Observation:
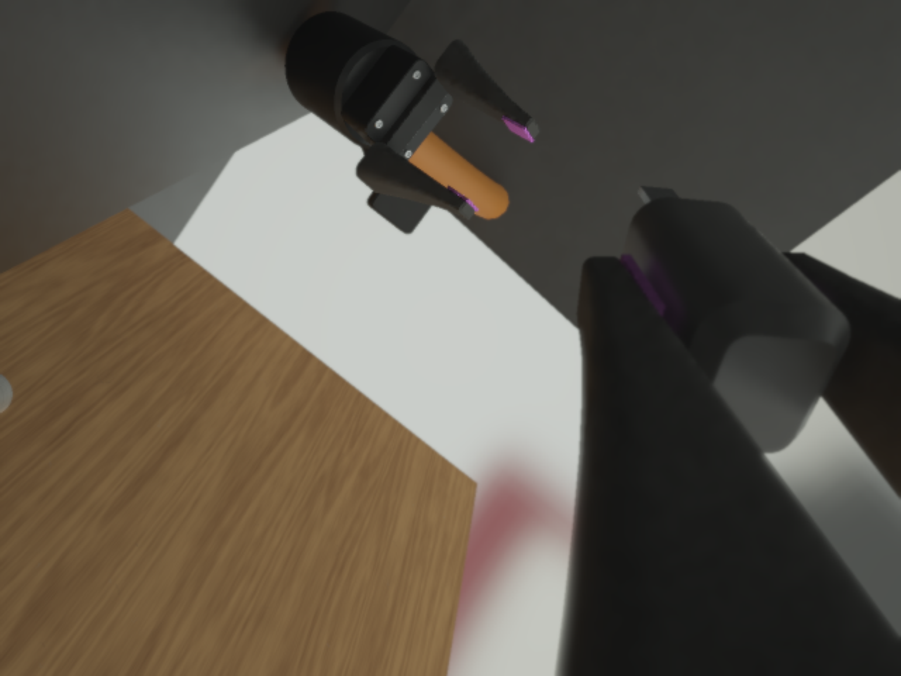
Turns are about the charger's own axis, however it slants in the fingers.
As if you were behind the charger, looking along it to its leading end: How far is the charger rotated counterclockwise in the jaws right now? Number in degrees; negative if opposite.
-6

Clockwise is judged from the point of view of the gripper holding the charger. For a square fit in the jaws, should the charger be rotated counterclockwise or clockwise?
Counterclockwise

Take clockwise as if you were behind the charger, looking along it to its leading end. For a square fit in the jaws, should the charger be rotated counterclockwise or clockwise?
Counterclockwise
